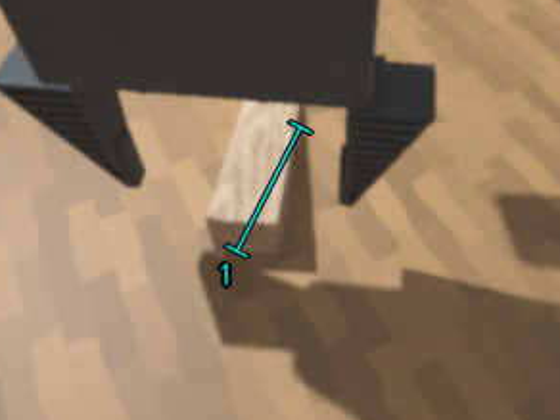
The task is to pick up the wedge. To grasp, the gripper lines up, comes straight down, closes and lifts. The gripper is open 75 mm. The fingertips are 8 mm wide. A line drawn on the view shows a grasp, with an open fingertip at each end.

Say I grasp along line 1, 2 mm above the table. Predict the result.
A finger hits the wedge on the way in.
